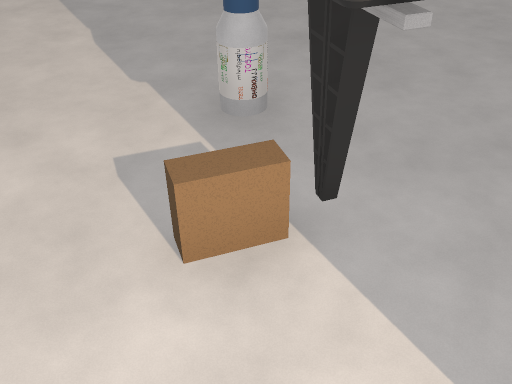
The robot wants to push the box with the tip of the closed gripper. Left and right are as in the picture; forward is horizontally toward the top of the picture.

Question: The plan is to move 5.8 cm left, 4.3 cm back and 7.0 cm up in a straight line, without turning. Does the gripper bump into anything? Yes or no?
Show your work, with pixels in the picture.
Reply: Path of the gripper's tip: (326, 195) to (221, 128)
Height above the table: 1.5 cm to 8.5 cm
After 3.7 cm, a finger hits the box at (290, 168).
Answer: Yes
